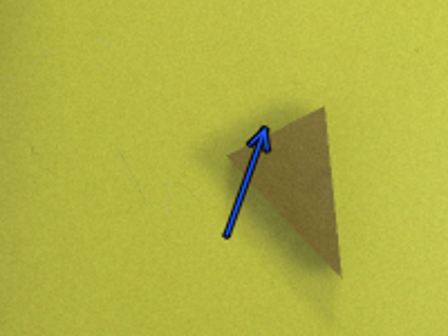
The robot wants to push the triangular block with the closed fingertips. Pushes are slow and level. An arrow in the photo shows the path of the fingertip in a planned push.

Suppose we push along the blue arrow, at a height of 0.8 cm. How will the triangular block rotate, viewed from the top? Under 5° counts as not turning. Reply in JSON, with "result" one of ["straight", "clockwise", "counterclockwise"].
{"result": "clockwise"}
